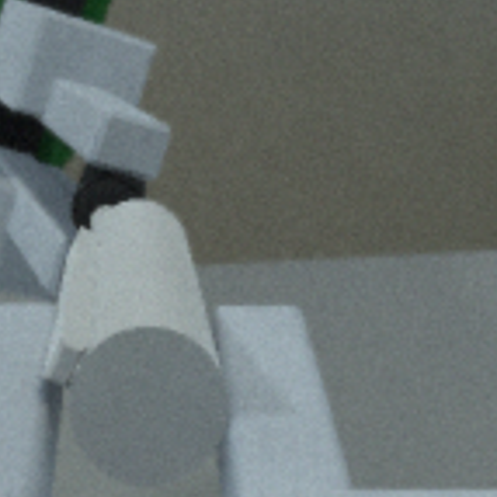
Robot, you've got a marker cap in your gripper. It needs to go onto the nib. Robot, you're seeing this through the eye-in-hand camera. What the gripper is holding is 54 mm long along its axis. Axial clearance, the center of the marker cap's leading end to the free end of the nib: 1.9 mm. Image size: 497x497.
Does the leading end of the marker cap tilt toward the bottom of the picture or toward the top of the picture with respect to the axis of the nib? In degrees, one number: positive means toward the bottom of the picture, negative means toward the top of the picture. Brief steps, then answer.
Leading end at (137, 248)
50 mm back along its center line: (147, 389)
If it were straight, that would be at (137, 370)
The difference has a component of 18.9 px toward the bottom of the picture
At about 11.42 px/mm, that's 18.9 / 11.42 = 1.7 mm
Its back end leans asin(1.7 / 50) = 2° that way, so its leading end points toward the top of the picture
Final answer: -2
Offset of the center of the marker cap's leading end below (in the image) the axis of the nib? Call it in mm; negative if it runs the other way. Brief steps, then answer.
Leading end at (137, 248), nib at (105, 231)
Gap along the axis ≈ 1.9 mm
Pushed straight on, it lands at (137, 245)
Its miss has a component of 14.3 px toward the bottom of the picture
Scale that way ≈ 7.25 px/mm
Offset = 14.3 / 7.25 = 2.0 mm
Final answer: +2.0
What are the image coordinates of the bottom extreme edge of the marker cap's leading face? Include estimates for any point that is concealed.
(137, 298)
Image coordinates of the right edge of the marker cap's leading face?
(187, 248)
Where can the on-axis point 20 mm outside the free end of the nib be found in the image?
(100, 264)
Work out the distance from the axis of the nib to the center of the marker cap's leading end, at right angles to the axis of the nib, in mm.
4.9
